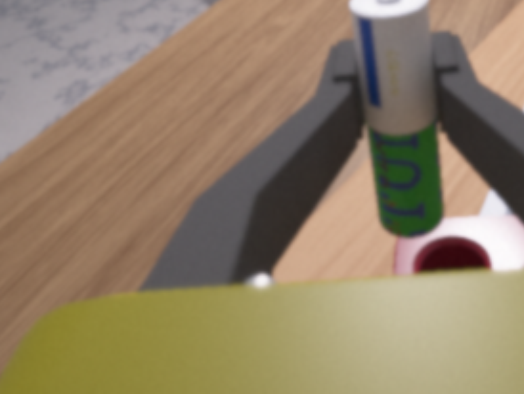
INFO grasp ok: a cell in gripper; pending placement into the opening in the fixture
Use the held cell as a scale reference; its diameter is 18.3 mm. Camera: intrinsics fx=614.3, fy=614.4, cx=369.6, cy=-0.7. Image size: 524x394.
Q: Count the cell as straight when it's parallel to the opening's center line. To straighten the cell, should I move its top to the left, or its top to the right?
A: Top to the left

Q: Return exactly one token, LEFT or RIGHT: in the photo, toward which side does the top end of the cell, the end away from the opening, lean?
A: RIGHT

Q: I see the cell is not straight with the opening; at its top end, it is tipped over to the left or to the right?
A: It is tipped to the right.

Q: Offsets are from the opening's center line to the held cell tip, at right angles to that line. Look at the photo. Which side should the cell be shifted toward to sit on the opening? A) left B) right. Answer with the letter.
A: B

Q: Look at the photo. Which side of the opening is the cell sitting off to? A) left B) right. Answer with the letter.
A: A

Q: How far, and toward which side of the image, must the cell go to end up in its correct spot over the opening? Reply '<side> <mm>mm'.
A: right 9mm

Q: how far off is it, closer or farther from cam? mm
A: farther, 3 mm

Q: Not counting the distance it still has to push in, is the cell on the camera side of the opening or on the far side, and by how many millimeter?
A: On the far side, 3 mm.
